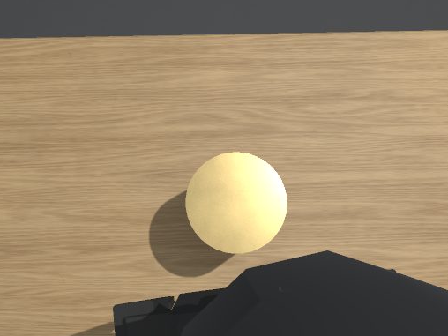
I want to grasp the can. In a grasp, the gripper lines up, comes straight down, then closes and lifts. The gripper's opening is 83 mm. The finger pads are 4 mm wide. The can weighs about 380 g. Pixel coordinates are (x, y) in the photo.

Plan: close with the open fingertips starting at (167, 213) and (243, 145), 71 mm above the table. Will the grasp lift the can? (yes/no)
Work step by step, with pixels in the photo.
Way in: clear.
The fingers overlap it by 39 mm from their tips.
They meet a corner or a slope.
That's too steep for friction to hold.
Answer: no
